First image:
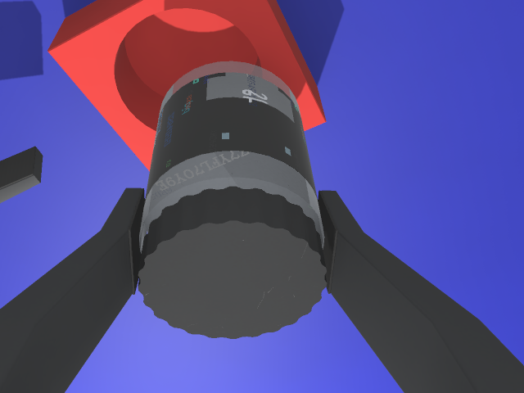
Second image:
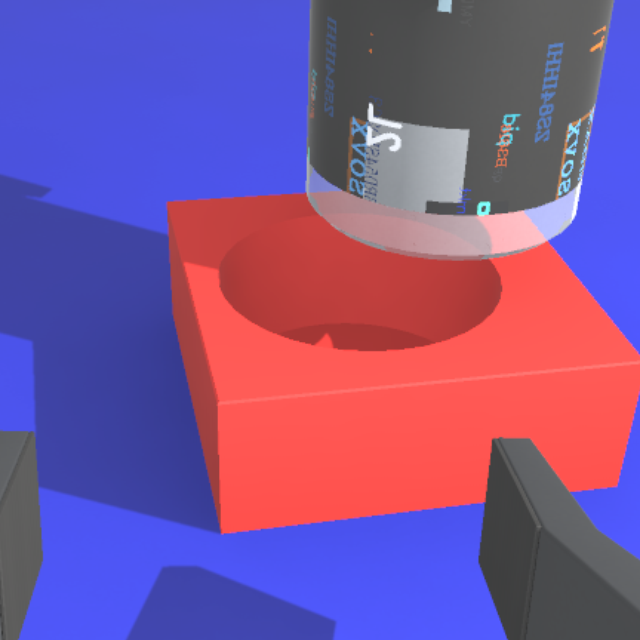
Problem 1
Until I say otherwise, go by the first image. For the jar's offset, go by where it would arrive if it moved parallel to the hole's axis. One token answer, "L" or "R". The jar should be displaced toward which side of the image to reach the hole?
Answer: L
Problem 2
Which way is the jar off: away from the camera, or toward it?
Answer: away
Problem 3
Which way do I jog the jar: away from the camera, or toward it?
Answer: toward
